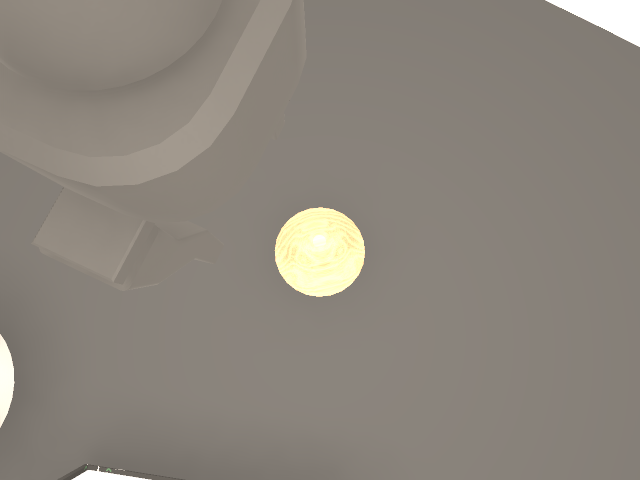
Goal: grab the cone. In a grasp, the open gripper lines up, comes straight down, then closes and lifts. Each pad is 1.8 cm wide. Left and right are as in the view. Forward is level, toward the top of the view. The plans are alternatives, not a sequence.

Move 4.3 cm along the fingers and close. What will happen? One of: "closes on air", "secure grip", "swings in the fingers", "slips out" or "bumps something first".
closes on air

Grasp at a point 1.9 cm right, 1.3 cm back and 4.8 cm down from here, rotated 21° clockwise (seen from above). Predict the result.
It slips out of the fingers as they lift.
